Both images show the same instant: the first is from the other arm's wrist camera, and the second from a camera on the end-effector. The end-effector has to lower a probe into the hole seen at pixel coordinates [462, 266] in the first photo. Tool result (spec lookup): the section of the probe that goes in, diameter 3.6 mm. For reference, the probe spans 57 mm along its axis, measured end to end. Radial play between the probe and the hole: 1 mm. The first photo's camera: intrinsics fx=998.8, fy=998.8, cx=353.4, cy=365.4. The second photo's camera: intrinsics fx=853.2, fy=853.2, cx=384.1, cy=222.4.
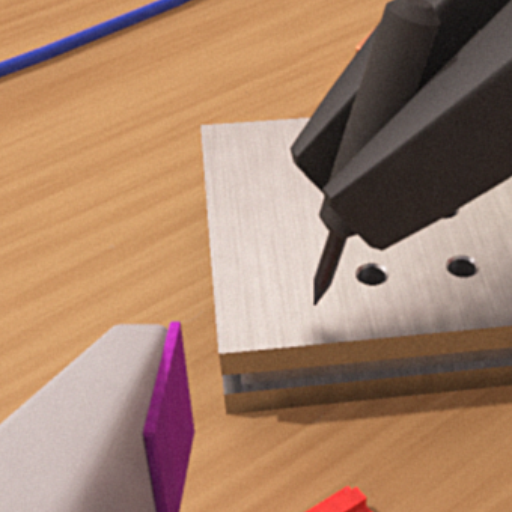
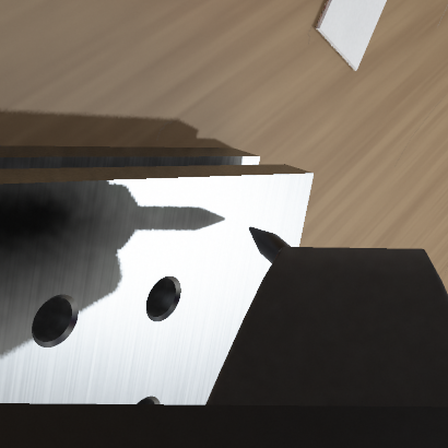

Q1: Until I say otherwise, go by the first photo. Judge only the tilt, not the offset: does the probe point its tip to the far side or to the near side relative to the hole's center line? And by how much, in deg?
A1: Near side, 13°
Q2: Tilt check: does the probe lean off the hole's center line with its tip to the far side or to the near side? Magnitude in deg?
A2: Near side, 13°
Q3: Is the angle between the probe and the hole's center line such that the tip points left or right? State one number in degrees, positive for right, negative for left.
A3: -15
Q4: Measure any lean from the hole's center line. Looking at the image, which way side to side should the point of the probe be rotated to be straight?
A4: Right
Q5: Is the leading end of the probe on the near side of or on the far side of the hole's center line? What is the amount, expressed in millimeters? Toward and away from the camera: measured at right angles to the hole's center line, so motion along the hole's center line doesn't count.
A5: Near side, 16.3 mm
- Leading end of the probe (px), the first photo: [314, 305]
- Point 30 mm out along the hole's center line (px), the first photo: [479, 138]
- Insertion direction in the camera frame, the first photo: [-0.02, 0.67, 0.74]
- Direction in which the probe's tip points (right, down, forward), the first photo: [-0.30, 0.78, 0.56]
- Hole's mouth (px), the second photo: [55, 321]
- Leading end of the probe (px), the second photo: [250, 228]
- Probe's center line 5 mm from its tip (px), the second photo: [267, 243]
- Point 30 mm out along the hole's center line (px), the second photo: [251, 417]
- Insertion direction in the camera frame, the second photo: [-0.85, -0.28, 0.45]
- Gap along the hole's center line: 2.8 mm
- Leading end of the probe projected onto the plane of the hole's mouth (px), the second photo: [235, 222]
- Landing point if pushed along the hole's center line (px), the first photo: [314, 316]
